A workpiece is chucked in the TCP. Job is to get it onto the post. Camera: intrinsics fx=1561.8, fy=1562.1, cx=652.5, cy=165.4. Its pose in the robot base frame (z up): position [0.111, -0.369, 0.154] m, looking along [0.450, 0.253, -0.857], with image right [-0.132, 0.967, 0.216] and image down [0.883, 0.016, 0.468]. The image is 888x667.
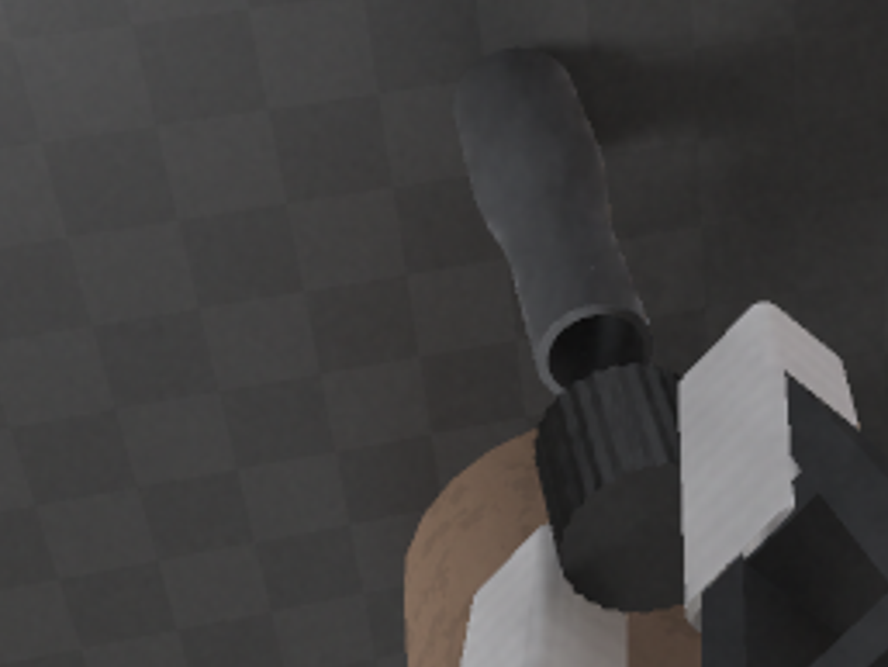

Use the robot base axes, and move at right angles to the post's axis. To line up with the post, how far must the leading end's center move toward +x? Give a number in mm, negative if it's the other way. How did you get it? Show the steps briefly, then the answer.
Move to the right ≈ -0.1 mm, along [-0.37, 0.93, 0.00]
Move further from the camera ≈ -0.1 mm, along [0.93, 0.37, 0.00]
x: -0.1 × -0.37 + -0.1 × 0.93 = -0.1 mm
So: -0.1
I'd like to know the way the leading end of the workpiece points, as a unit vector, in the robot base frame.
[-0.02, 0.00, -1.00]
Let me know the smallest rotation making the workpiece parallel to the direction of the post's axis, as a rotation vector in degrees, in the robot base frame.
[0, -1, 0]
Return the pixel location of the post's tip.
(596, 356)
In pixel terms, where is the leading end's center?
(623, 437)
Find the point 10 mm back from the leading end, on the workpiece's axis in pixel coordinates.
(651, 525)
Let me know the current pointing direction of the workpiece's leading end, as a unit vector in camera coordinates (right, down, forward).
[-0.22, -0.49, 0.85]
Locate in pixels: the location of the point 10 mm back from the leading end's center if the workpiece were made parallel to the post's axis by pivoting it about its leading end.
(651, 522)
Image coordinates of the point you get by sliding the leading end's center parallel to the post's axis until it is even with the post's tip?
(597, 356)
